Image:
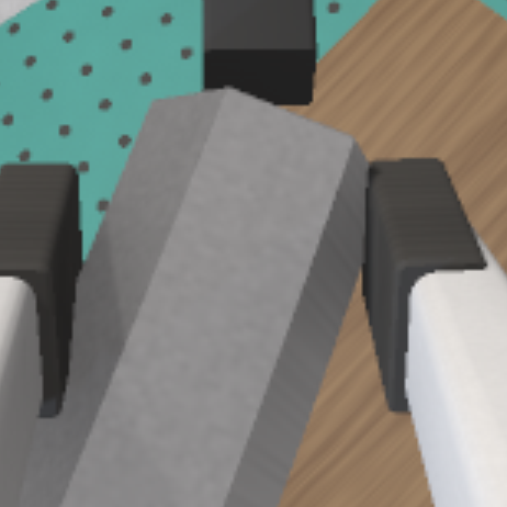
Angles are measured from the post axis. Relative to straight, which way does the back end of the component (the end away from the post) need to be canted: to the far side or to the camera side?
Camera side
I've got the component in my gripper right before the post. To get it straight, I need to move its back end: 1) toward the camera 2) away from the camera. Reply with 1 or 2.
1
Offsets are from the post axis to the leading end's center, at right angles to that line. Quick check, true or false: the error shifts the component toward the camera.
False
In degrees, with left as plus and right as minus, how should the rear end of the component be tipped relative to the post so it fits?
-21°
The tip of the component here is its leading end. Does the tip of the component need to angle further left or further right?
Further left
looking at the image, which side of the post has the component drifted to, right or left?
right
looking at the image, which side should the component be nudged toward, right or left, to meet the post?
left
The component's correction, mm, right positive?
-1.1 mm
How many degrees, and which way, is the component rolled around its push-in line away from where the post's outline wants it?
19° counterclockwise.
